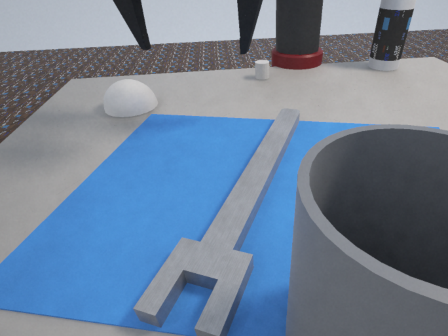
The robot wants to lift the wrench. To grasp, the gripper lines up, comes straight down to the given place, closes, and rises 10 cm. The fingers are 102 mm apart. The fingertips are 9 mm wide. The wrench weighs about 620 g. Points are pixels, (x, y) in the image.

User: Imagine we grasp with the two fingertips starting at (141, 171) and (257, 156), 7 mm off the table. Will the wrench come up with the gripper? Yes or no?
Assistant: No
